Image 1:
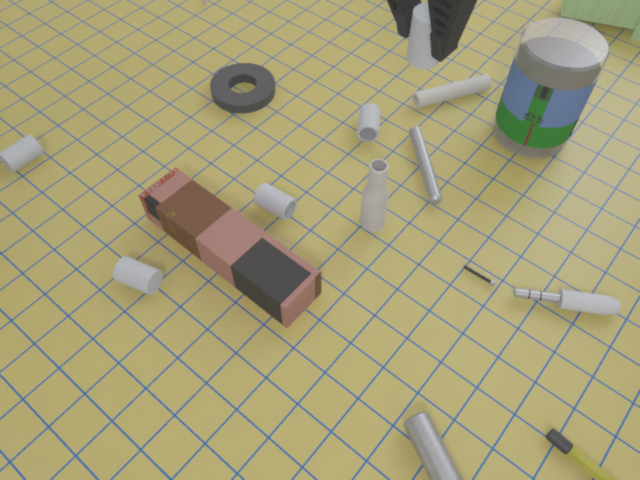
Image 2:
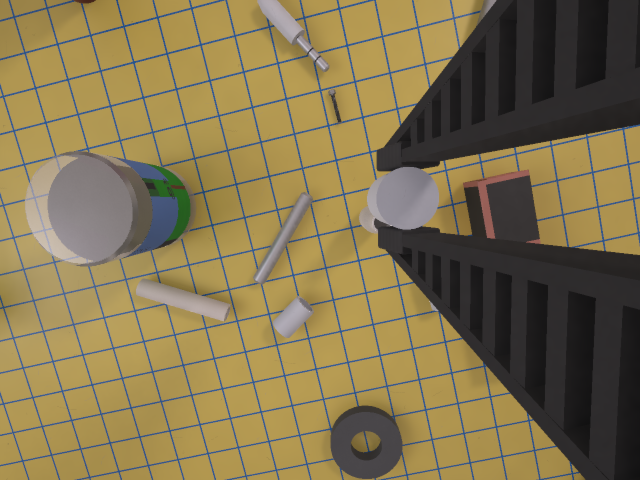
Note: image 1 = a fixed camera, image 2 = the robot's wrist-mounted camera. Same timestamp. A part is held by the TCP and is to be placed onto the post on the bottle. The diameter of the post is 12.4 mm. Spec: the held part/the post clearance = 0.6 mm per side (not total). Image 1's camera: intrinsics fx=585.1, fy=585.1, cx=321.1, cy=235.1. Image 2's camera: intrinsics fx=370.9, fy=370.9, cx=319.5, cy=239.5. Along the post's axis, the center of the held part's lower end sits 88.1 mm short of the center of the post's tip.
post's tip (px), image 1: (379,165)
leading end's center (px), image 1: (422,58)
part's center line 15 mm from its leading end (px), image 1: (427,34)
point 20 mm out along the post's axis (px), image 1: (381,143)
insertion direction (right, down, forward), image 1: [0.00, 0.58, 0.81]
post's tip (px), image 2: (382,222)
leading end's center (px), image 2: (391,198)
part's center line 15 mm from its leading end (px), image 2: (399,198)
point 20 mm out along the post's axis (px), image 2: (387,224)
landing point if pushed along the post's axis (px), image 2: (367,199)
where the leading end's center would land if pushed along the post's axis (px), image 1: (403,171)
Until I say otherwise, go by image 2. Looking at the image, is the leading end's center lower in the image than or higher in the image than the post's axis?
higher
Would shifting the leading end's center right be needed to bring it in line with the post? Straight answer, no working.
yes
